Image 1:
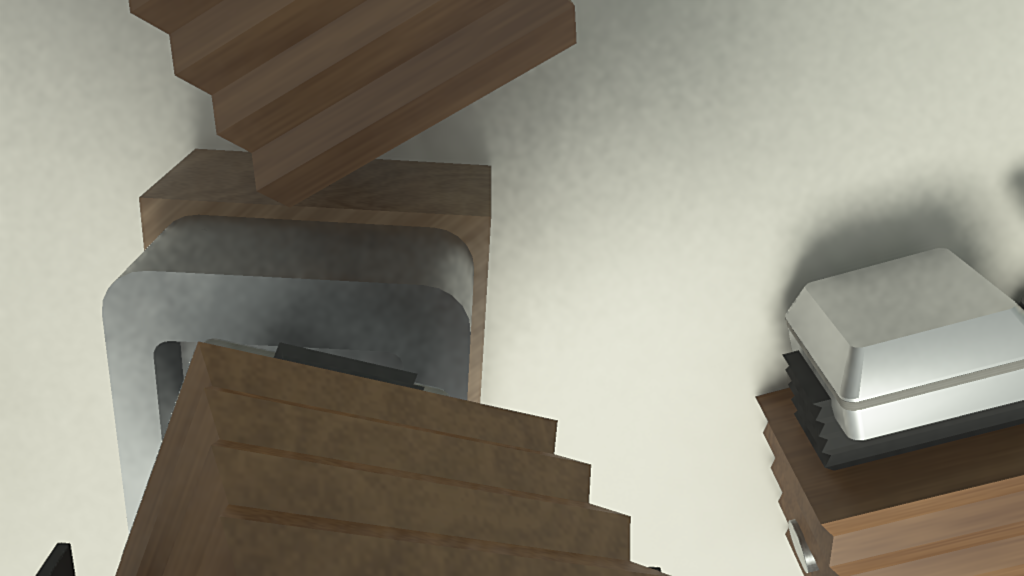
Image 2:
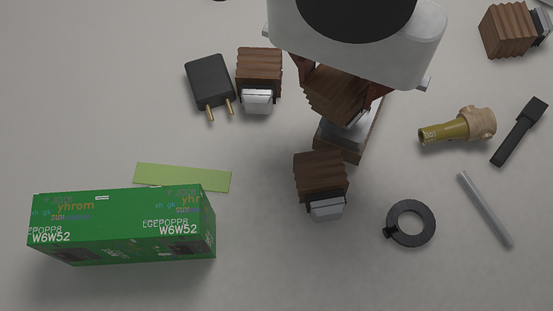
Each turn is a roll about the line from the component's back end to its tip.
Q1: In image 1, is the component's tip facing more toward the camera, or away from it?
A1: Away

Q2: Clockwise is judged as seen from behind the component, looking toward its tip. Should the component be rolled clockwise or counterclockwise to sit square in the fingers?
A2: Counterclockwise
